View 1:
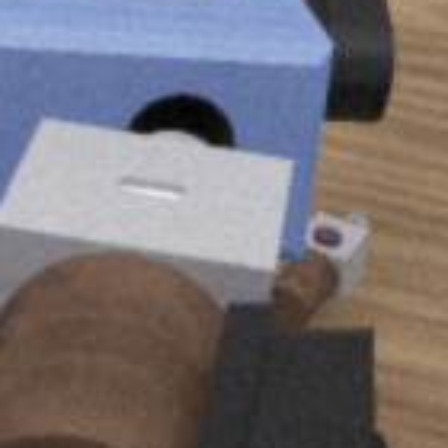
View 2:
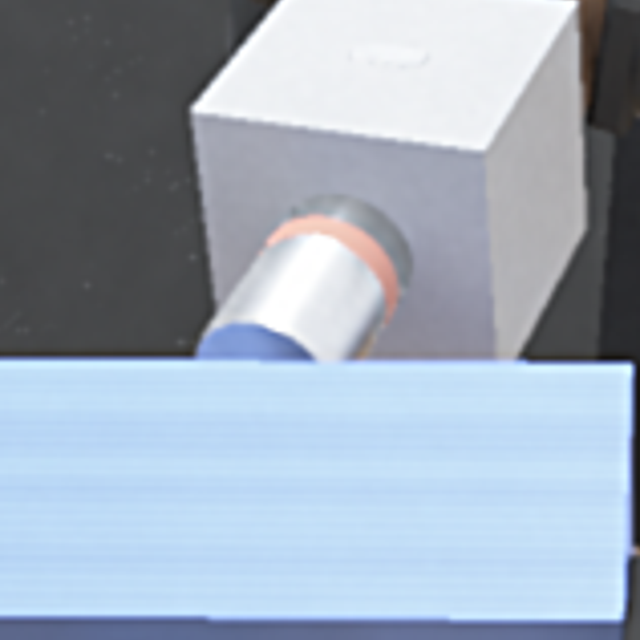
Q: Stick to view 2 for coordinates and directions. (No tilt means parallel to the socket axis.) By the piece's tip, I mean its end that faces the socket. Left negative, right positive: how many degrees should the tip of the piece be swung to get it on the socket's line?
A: 14.9°

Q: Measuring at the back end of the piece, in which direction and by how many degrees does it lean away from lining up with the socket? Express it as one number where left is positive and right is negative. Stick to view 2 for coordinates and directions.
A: -14.9°

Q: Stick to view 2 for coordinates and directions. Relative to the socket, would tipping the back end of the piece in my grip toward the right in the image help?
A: No

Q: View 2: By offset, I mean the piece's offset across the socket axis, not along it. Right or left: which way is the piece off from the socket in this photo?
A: It's off to the right.

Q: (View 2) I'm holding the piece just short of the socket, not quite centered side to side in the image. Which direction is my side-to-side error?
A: Rightward.

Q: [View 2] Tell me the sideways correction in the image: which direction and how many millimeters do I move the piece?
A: Left, 1.3 mm
